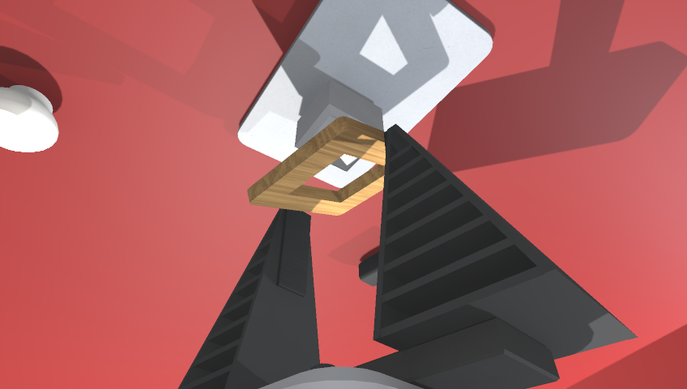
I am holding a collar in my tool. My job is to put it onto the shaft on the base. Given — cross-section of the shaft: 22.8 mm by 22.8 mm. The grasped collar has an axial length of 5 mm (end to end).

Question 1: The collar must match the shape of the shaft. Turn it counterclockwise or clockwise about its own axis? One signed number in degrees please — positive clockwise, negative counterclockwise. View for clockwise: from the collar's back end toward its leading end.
-10
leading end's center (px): [338, 168]
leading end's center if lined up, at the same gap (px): [338, 168]
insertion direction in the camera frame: [0.00, -0.75, 0.66]
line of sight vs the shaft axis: 42°
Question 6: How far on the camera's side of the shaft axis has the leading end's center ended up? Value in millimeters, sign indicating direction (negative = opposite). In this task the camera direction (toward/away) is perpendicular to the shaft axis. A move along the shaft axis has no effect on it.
0.0
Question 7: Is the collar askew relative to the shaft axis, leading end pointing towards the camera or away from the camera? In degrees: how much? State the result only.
towards, 18°
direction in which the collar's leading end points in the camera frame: [-0.27, -0.88, 0.38]
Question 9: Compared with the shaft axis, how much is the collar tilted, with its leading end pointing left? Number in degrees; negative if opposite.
16
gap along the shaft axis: 11.9 mm
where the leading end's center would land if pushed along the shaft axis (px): [338, 144]
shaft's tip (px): [338, 144]
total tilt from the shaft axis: 24°
